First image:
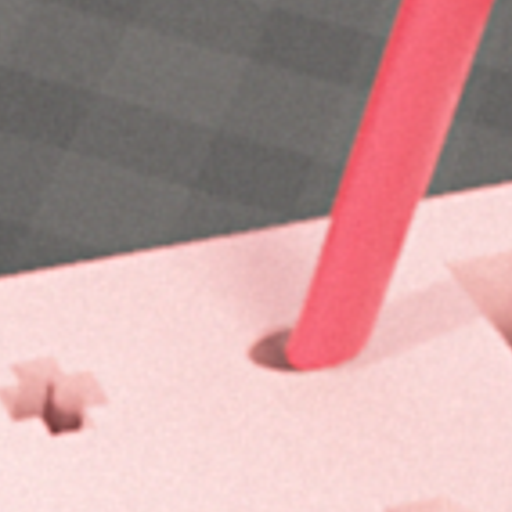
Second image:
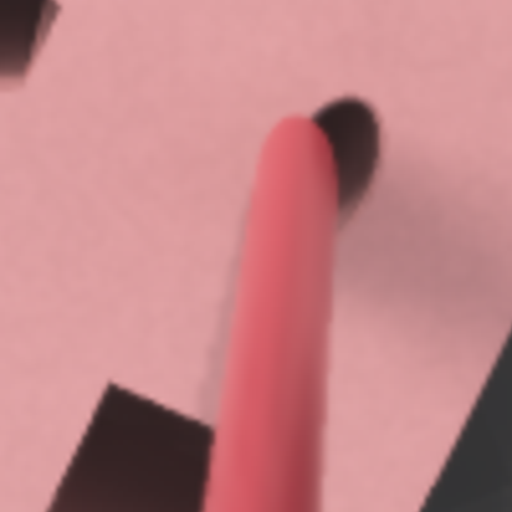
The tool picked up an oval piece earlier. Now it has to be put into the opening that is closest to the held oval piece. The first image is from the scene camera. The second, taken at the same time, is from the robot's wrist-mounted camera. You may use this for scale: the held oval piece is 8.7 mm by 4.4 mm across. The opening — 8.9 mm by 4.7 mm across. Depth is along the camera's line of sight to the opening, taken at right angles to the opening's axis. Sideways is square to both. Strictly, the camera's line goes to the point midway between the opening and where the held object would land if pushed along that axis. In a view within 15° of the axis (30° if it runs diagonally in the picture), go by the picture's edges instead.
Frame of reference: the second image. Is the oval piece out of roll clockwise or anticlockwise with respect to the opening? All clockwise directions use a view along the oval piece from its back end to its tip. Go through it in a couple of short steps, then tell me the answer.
Across its tip, its midline runs from (261, 193) to (329, 194)
Matched to the opening, that would run from (264, 179) to (326, 208)
So it's rolled about 24° anticlockwise
Answer: anticlockwise

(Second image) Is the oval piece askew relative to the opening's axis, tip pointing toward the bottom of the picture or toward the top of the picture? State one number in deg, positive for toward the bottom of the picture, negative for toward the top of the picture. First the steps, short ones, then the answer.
Tip at (295, 193)
30 mm back along its center line: (277, 371)
If it were straight, that would be at (316, 360)
The difference has a component of 10.4 px toward the bottom of the picture
At about 22.27 px/mm, that's 10.4 / 22.27 = 0.5 mm
Its back end leans asin(0.5 / 30) = 1° that way, so its tip points toward the top of the picture
Answer: -1

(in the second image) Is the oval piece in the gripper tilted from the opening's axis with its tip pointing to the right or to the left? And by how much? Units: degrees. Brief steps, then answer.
Tip at (295, 193)
30 mm back along its center line: (277, 371)
If it were straight, that would be at (316, 360)
The difference has a component of 38.8 px to the left
At about 23.2 px/mm, that's 38.8 / 23.2 = 1.7 mm
Its back end leans asin(1.7 / 30) = 3° that way, so its tip points to the right
Answer: right, 3 deg
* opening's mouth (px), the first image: (304, 346)
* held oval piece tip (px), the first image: (329, 343)
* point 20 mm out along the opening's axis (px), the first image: (356, 139)
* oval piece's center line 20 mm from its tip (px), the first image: (399, 141)
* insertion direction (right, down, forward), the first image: [-0.03, 0.79, 0.62]
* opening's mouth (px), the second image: (325, 178)
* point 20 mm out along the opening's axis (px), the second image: (342, 279)
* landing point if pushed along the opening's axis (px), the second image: (294, 188)
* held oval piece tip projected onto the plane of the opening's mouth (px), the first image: (326, 354)

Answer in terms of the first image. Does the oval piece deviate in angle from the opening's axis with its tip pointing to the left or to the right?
left

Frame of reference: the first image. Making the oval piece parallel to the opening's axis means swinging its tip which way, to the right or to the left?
right
